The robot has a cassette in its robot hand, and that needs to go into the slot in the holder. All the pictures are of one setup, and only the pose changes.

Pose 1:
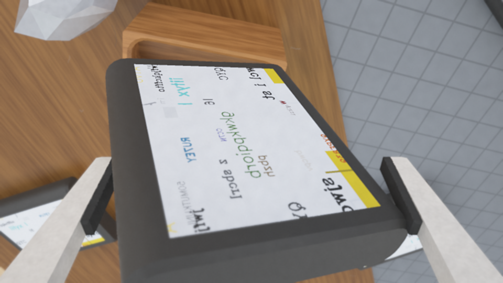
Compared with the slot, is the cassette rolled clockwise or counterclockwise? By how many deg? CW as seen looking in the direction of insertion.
0.1° clockwise
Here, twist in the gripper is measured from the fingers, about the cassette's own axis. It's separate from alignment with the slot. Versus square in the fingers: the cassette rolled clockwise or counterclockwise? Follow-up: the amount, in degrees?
12.5° clockwise
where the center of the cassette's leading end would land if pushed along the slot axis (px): (210, 46)

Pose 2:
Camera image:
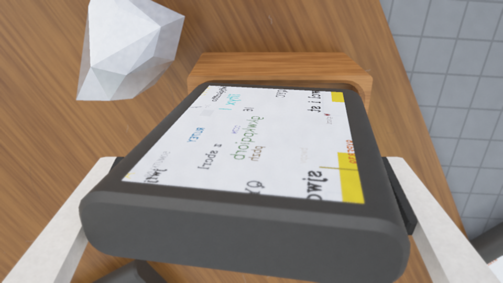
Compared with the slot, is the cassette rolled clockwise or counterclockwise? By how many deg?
0.0°
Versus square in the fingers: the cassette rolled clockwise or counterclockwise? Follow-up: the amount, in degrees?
0.0°
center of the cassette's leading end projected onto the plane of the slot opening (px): (274, 100)

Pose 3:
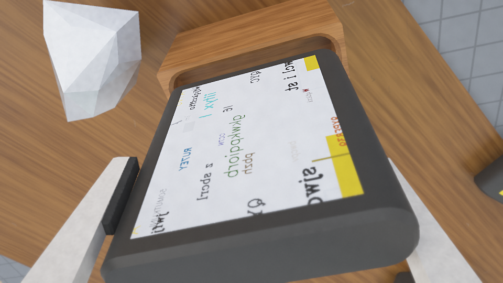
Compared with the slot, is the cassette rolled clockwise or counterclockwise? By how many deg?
0.0°
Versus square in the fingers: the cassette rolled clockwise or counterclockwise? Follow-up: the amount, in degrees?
16.2° counterclockwise
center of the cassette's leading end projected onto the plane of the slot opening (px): (253, 77)

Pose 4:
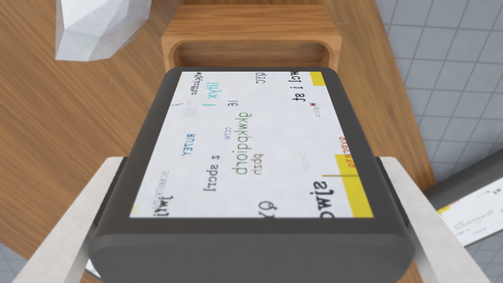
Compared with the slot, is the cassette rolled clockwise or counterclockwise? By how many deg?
0.0°
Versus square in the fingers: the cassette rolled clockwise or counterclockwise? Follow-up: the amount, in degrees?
0.0°
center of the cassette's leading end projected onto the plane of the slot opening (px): (251, 64)

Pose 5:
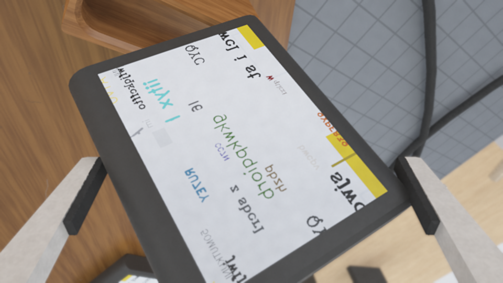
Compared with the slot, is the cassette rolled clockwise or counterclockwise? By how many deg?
32.4° counterclockwise
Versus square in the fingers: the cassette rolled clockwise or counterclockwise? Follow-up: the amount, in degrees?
7.1° clockwise
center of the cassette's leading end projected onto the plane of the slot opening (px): (168, 37)

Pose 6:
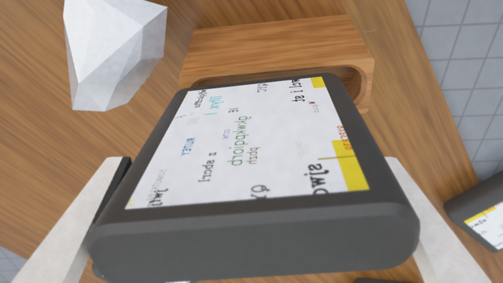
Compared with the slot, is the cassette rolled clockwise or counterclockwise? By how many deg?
1.7° counterclockwise
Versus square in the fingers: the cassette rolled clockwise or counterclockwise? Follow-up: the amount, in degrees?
7.3° counterclockwise
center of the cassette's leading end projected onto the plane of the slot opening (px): (256, 95)

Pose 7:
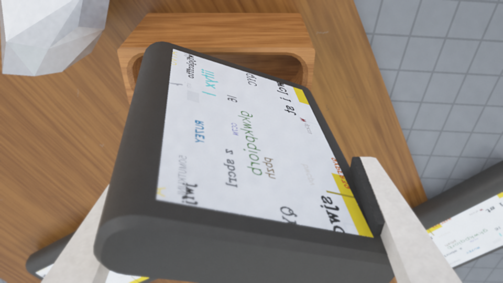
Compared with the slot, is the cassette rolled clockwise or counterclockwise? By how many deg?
22.3° clockwise
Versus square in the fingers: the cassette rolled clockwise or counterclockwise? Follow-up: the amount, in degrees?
22.4° clockwise
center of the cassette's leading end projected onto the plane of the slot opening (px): (232, 77)

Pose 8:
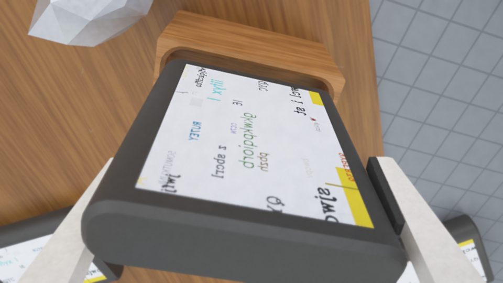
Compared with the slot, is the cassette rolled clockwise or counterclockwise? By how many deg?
0.0°
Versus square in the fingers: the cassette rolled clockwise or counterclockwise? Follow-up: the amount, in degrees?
13.4° clockwise
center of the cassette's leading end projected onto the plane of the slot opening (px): (248, 88)
